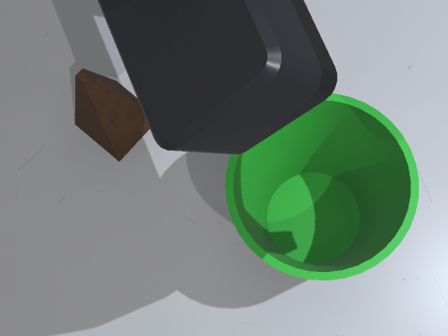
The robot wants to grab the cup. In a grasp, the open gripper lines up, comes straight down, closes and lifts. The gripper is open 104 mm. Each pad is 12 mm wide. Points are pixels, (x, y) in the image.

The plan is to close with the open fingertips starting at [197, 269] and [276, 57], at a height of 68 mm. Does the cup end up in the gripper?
No
